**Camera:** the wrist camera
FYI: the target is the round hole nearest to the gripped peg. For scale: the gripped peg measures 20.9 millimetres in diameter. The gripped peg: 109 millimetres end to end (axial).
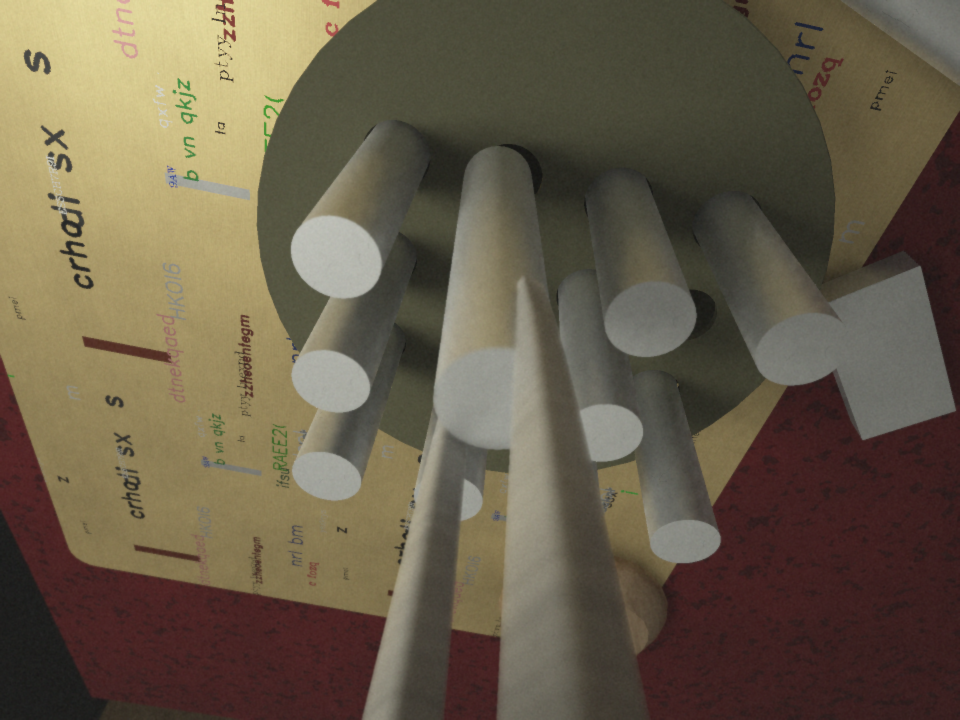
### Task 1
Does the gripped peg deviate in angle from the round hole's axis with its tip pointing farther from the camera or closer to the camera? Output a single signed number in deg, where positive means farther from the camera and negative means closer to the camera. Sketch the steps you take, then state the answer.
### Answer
If it were straight, the gripped peg would be seen about 20° from end-on
It's seen about 18° from end-on
Its tail end leans 20 - 18 = 2° closer to the camera, so its tip points farther from the camera
Answer: 2
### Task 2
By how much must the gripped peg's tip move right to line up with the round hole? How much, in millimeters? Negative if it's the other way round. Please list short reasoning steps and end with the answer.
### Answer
Tip at (497, 180), round hole at (508, 178)
Gap along the axis ≈ 12.3 mm
Pushed straight in, it lands at (499, 167)
Its miss has a component of 9.8 px left
Scale that way ≈ 3.08 px/mm
Offset = 9.8 / 3.08 = 3.2 mm
Answer: 3.2
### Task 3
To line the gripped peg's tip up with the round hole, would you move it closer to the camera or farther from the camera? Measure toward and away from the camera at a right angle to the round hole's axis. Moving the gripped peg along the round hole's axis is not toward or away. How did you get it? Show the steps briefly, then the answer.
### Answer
Tip at (497, 180), round hole at (508, 178)
Gap along the axis ≈ 12.3 mm
Pushed straight in, it lands at (499, 167)
Its miss has a component of 10.0 px closer to the camera
Scale that way ≈ 3.03 px/mm
Offset = 10.0 / 3.03 = 3.3 mm
Answer: farther
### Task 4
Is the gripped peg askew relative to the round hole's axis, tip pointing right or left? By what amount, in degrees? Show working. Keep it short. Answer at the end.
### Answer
Tip at (497, 180)
50 mm back along its center line: (497, 248)
If it were straight, that would be at (486, 254)
The difference has a component of 10.8 px right
At about 4.14 px/mm, that's 10.8 / 4.14 = 2.6 mm
Its tail end leans asin(2.6 / 50) = 3° that way, so its tip points left
Answer: left, 3 deg
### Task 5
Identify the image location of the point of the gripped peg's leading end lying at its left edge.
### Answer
(463, 176)
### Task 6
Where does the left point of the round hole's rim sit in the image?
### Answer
(474, 173)
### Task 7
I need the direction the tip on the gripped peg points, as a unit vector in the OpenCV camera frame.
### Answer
[0.02, -0.57, 0.82]
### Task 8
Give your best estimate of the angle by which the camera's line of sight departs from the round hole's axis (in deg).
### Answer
20 deg
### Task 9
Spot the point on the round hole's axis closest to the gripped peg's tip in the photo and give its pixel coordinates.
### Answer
(506, 192)
